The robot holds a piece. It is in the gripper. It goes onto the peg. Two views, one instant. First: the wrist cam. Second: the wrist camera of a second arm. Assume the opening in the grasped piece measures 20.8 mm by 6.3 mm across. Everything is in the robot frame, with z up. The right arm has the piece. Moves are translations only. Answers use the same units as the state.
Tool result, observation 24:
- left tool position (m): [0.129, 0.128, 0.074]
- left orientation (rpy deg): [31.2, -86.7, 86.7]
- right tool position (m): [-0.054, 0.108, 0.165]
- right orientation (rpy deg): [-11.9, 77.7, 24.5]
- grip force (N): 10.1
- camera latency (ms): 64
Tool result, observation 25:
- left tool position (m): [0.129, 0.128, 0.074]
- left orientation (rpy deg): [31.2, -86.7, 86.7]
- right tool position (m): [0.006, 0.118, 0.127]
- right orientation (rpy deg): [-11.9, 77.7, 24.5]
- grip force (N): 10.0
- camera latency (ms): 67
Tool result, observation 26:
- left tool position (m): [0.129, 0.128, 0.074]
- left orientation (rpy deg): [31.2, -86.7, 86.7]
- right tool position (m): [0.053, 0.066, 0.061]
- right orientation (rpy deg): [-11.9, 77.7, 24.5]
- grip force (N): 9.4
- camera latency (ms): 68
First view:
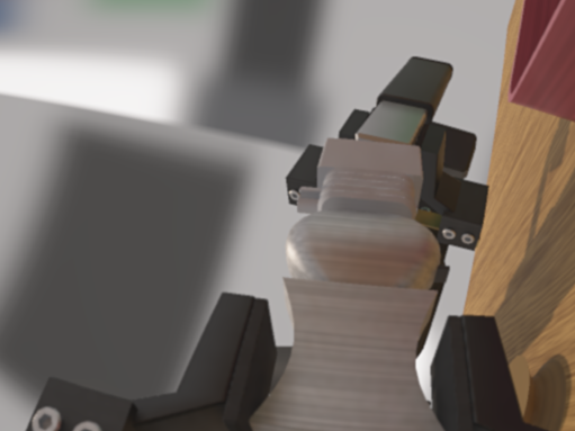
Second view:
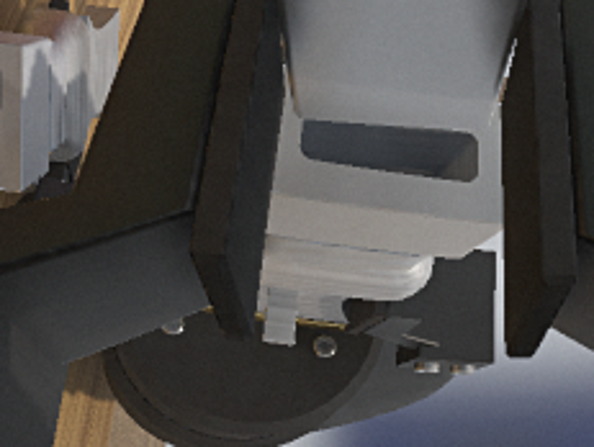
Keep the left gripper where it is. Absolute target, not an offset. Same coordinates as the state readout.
[0.129, 0.128, 0.074]
